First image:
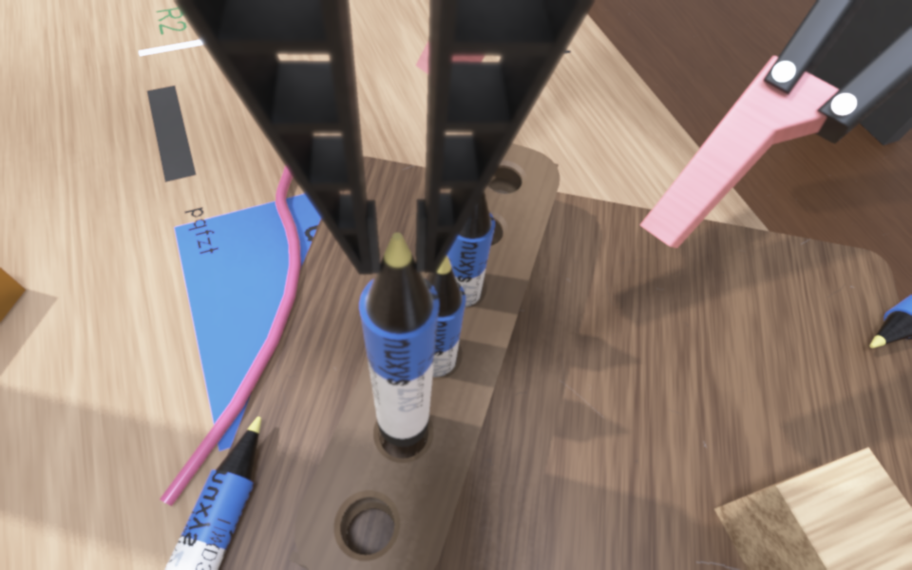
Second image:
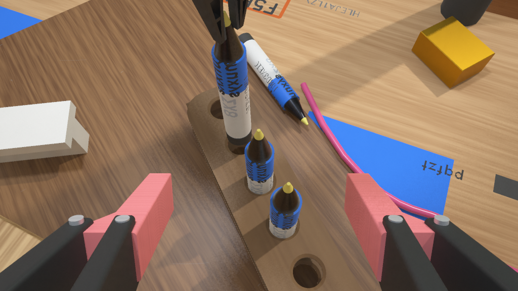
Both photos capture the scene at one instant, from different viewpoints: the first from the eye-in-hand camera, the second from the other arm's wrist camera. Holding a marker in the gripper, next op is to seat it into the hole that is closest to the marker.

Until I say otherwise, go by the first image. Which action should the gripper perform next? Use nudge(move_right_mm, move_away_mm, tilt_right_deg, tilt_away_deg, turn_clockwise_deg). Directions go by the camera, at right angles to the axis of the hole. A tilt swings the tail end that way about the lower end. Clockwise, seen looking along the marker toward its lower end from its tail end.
nudge(0.0, -0.1, 0, 0, 0)

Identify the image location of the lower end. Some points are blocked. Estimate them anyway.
(403, 422)

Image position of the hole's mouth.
(403, 432)

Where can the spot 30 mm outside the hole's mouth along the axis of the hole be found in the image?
(402, 405)

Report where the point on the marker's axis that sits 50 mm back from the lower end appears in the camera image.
(401, 369)

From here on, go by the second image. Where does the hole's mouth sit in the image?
(240, 142)

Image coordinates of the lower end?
(239, 135)

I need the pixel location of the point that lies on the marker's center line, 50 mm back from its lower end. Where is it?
(234, 94)

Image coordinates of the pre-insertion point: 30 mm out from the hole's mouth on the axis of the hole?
(237, 121)

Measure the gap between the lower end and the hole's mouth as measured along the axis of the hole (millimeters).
12 mm

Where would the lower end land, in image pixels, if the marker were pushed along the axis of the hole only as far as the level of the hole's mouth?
(240, 142)

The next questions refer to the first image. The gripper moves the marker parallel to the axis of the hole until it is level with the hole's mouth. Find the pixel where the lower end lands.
(403, 431)
